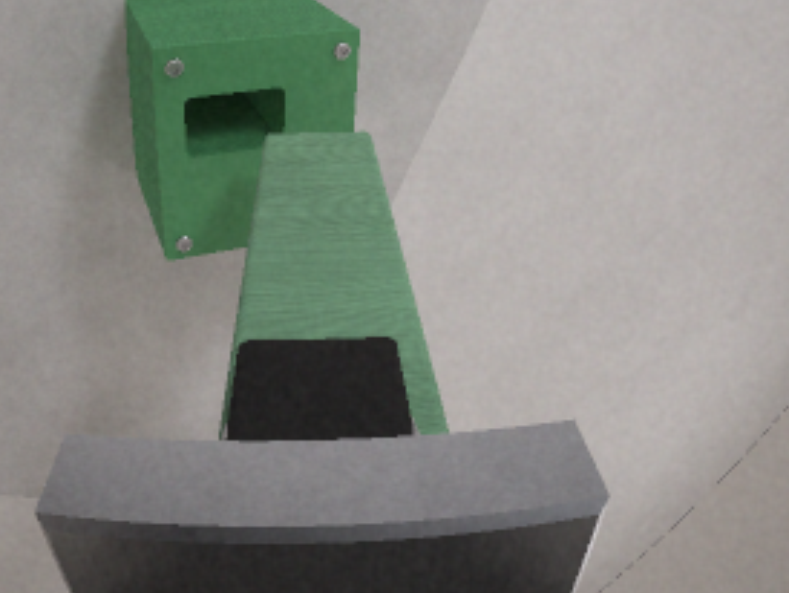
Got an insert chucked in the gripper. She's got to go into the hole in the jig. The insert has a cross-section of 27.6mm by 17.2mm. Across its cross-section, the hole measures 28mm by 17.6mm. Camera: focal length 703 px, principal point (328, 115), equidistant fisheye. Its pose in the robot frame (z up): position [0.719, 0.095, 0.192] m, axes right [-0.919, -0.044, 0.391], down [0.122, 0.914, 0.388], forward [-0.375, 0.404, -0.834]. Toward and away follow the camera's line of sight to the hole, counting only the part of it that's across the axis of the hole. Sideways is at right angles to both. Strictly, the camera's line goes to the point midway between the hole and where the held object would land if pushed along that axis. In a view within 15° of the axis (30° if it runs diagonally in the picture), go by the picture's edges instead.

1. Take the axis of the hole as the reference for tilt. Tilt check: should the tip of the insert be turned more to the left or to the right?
left

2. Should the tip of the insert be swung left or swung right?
It should be swung left.

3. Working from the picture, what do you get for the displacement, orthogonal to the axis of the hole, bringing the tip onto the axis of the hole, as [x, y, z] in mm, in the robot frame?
[17.2, -6.4, 0.0]

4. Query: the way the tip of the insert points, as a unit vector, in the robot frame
[-0.37, 0.12, -0.92]

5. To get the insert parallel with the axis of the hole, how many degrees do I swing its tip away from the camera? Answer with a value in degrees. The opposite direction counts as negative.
-18

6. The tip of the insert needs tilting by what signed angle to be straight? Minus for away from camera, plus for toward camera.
+18°

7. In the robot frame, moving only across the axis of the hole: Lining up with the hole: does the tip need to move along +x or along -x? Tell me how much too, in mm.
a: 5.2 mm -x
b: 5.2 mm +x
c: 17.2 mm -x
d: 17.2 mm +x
d

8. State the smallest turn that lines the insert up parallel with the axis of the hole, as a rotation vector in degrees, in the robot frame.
[-7, -22, 0]

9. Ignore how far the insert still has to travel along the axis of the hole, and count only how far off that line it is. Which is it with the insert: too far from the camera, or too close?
Too far from the camera, 15.0 mm.

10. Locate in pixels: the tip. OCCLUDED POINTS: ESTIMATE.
(318, 163)

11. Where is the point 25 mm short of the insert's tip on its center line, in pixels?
(320, 203)

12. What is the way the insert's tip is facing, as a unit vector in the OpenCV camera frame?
[-0.03, -0.30, 0.95]

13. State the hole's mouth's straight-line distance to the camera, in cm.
19.0 cm

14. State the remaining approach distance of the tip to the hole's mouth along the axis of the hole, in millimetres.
17.7 mm

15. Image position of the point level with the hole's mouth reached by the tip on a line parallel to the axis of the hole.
(294, 135)

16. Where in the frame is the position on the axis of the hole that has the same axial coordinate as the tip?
(255, 151)
